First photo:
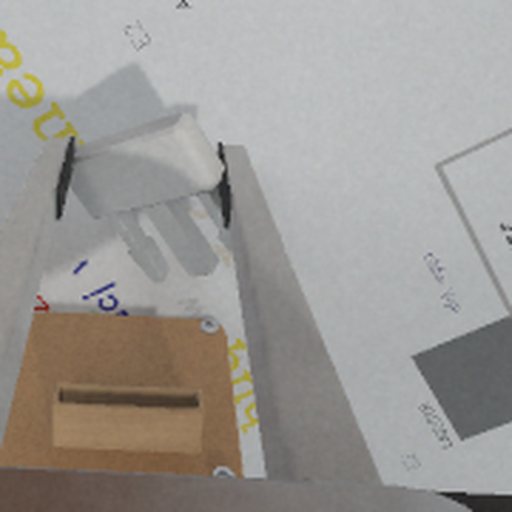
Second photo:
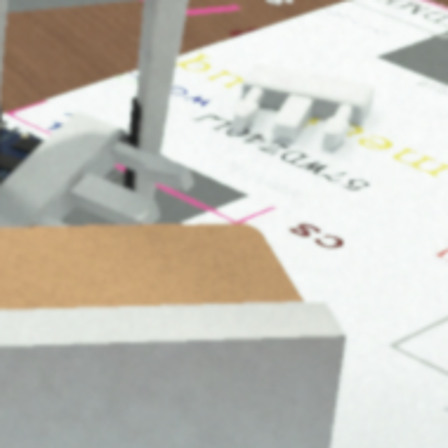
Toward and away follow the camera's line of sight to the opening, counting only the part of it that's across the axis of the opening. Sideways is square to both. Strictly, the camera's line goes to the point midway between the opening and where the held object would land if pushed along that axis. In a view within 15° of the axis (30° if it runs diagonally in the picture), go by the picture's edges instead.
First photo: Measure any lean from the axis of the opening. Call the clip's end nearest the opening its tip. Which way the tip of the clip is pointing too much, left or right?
It points too much to the right.
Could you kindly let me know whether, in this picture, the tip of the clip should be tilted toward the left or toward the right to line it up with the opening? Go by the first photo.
The tip should be tilted toward the left.
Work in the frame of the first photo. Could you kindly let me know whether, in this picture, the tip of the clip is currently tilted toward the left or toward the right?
The tip is tilted toward the right.
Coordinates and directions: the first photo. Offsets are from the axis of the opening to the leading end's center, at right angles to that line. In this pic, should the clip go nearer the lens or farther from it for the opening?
Nearer
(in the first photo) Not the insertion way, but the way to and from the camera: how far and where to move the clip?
7 mm closer to the camera
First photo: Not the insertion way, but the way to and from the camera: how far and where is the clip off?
7 mm too far from the camera
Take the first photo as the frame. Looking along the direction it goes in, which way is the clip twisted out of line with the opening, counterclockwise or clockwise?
It's twisted 28° clockwise out of line.
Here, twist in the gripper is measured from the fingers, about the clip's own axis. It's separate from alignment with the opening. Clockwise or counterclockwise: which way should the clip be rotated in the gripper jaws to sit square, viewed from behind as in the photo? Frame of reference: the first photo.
Counterclockwise
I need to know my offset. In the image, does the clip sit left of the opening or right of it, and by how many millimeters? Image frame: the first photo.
Right of it, 17 mm
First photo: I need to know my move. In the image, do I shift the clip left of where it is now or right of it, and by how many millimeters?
Left of it, 17 mm
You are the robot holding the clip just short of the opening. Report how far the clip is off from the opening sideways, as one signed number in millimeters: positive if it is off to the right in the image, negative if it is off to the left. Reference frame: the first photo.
+17 mm
